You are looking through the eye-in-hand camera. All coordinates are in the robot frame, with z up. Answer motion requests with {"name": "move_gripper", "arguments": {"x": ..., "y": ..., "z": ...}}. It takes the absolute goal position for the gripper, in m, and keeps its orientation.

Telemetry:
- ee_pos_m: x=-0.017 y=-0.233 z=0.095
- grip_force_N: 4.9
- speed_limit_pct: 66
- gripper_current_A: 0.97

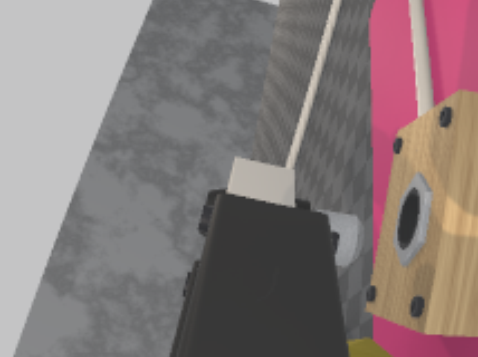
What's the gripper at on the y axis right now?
-0.233
